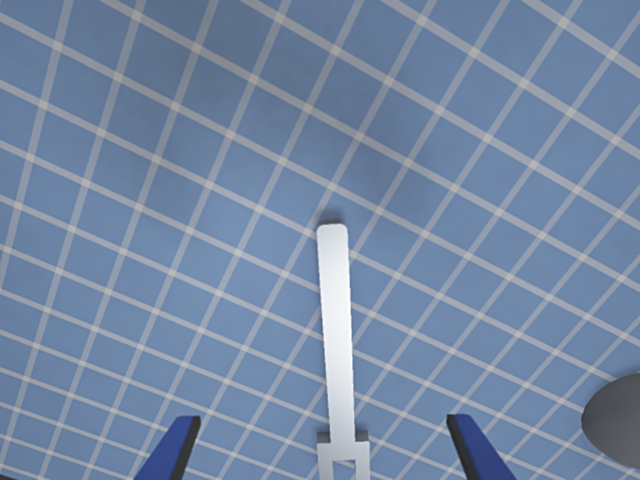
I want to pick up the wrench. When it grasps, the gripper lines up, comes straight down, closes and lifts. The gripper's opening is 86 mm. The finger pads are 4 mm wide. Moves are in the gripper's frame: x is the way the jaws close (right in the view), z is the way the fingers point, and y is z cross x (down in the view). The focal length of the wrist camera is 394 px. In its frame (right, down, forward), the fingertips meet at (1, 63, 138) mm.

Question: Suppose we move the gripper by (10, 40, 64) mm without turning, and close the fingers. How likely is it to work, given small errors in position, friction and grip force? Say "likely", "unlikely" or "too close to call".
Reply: too close to call

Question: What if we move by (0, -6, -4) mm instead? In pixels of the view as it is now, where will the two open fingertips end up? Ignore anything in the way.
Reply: (195, 415) and (451, 413)

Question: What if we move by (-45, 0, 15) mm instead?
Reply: (97, 388) and (319, 387)

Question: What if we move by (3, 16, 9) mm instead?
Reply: (219, 433) and (441, 432)

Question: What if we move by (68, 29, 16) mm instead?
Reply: (383, 440) and (590, 439)
